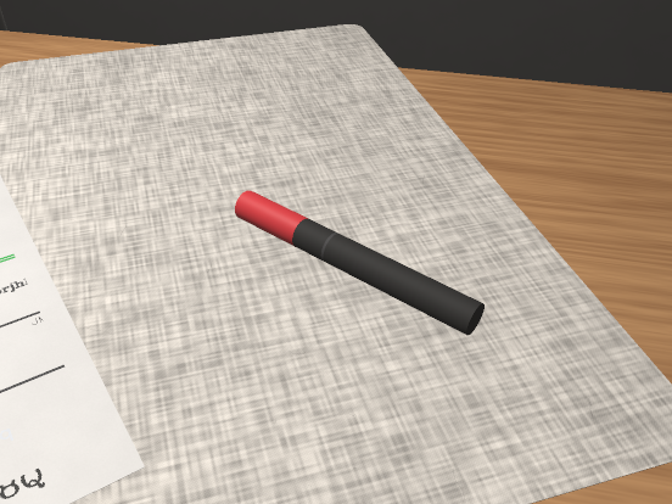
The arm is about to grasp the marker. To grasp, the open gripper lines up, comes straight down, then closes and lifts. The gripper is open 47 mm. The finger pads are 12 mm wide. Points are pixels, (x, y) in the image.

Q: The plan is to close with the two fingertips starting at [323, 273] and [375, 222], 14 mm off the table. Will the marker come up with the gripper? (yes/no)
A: no
